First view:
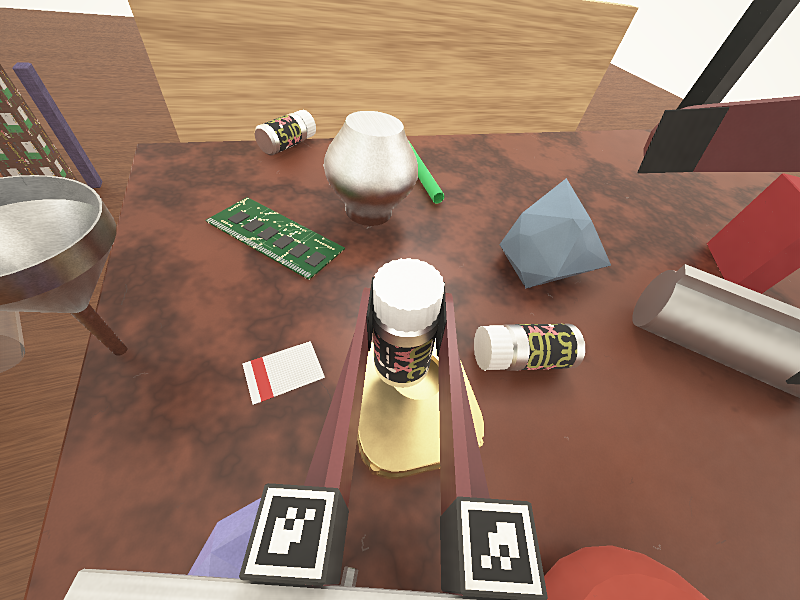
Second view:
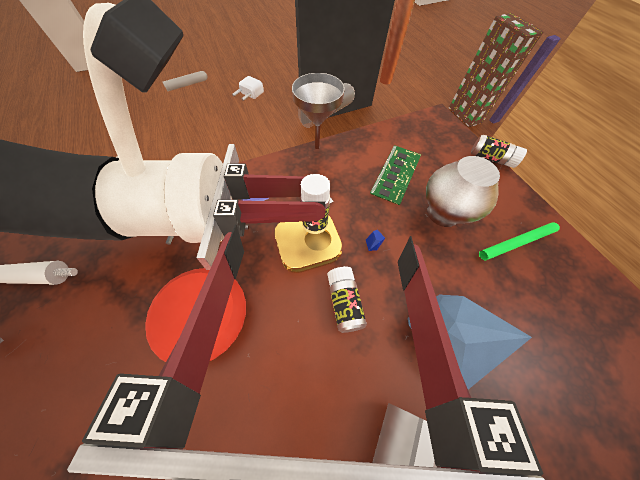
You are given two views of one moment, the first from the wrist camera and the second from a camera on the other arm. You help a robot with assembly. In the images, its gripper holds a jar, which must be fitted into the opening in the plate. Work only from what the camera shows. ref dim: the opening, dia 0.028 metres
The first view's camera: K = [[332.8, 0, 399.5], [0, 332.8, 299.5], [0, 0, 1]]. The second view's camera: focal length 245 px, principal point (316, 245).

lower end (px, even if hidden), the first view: (401, 364)
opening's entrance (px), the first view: (416, 373)
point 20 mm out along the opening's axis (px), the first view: (424, 352)
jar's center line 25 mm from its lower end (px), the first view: (404, 333)
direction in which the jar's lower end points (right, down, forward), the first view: [-0.04, 0.65, 0.76]
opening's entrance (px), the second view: (318, 238)
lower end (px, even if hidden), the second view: (315, 224)
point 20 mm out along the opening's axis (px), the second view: (318, 228)
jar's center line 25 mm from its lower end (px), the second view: (315, 208)
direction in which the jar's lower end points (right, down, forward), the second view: [-0.01, 0.54, 0.84]
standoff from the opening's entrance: 12.4 mm
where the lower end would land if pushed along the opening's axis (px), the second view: (315, 231)
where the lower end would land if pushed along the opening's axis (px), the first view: (398, 376)

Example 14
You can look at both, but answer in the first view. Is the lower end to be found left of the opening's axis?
yes

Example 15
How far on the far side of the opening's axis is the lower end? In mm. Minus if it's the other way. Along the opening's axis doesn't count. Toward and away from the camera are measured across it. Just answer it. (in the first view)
-5.1
